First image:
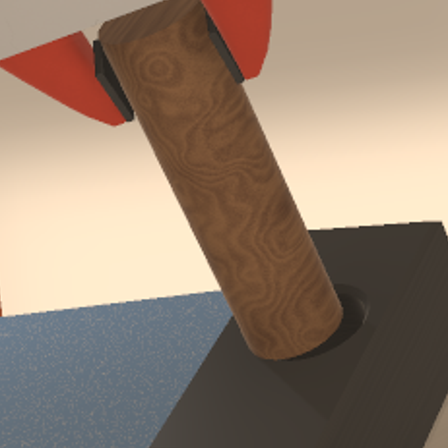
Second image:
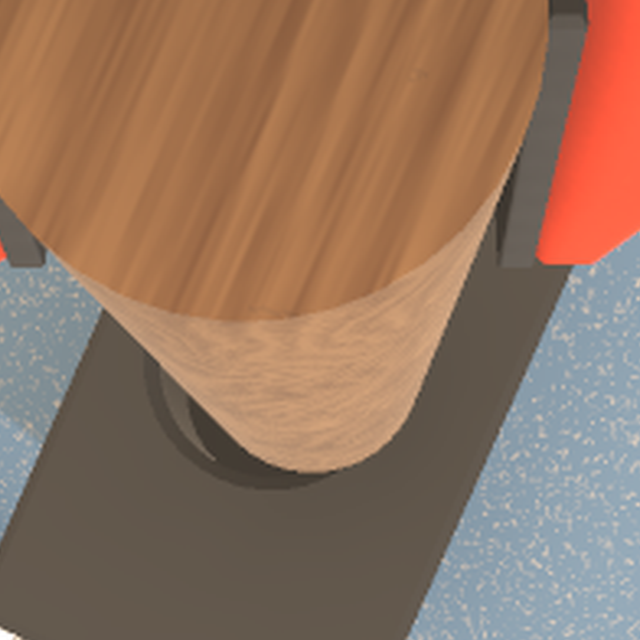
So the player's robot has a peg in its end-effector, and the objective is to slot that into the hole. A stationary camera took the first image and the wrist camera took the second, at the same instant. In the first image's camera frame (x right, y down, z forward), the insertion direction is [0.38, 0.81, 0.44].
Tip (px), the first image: (295, 326)
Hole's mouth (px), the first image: (313, 321)
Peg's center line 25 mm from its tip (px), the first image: (264, 261)
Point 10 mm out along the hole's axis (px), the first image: (301, 295)
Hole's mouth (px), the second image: (271, 362)
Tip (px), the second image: (312, 363)
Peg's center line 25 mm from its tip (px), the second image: (305, 330)
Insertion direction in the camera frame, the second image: [0.00, -0.02, 1.00]
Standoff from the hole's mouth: 0.2 mm
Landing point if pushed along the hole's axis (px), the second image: (312, 363)
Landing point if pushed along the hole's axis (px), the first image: (295, 326)
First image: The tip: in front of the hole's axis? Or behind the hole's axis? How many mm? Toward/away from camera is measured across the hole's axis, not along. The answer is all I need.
Behind, 1.4 mm
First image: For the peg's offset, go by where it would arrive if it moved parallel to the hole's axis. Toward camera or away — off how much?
1.4 mm away from the camera.
